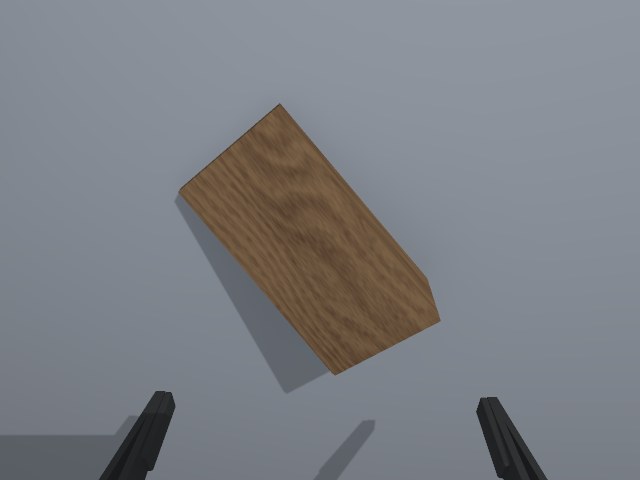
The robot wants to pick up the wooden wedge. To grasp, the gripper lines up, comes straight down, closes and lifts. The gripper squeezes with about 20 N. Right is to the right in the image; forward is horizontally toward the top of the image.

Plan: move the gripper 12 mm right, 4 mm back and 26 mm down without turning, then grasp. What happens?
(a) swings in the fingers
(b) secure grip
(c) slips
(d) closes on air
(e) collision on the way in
c

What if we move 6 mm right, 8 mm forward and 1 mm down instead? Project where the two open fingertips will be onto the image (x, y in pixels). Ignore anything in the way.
[190, 378] and [501, 383]
